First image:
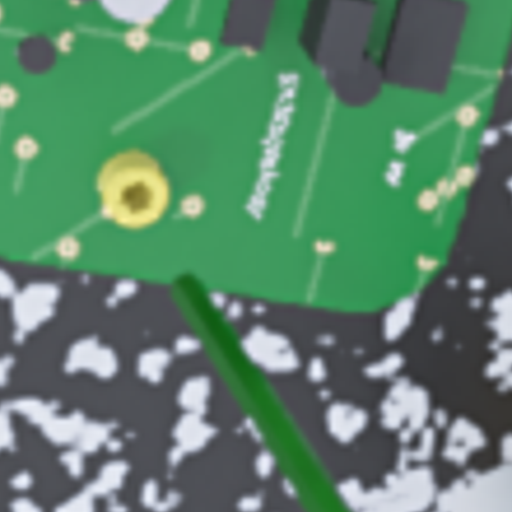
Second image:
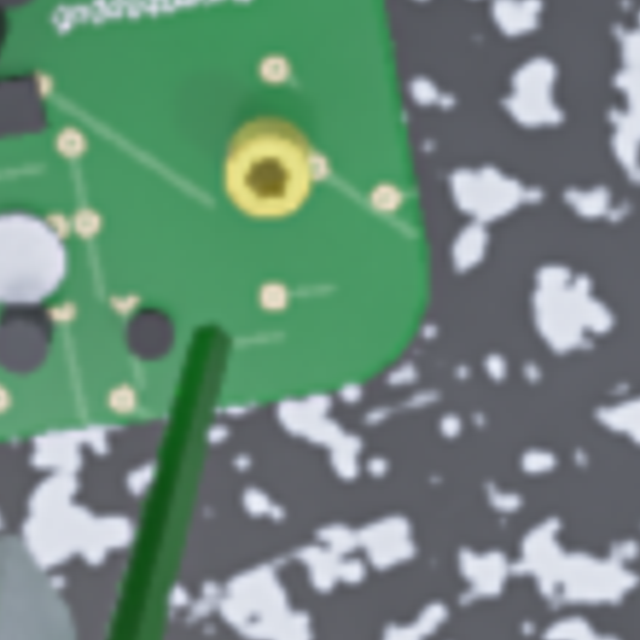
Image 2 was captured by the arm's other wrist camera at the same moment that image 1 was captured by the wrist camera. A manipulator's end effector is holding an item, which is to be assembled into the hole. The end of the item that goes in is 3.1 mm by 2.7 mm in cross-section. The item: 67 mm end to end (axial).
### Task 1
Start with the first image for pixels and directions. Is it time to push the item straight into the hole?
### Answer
Not yet. Tilt the item's back end 6° to the left and 3° toward the viewer, pivoting on its tip. Shift the item 1 mm to the left and 3 mm away from the viewer. Then slide it straight in.
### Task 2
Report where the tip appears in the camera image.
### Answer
(185, 286)
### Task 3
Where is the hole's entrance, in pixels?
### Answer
(136, 197)
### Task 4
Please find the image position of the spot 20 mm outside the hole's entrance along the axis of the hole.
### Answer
(164, 274)
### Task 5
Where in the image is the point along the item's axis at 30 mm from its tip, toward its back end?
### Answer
(285, 441)
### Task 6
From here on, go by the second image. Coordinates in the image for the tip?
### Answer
(210, 343)
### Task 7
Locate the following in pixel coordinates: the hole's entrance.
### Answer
(267, 178)
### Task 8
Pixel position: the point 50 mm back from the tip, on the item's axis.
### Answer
(134, 633)
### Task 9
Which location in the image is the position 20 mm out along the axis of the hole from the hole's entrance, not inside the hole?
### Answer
(259, 276)
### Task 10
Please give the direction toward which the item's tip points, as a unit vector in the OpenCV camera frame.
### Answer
[0.09, -0.11, 0.99]
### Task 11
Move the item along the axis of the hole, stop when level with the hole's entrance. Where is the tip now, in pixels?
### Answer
(229, 187)
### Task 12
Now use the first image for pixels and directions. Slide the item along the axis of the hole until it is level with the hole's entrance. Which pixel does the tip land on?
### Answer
(141, 169)
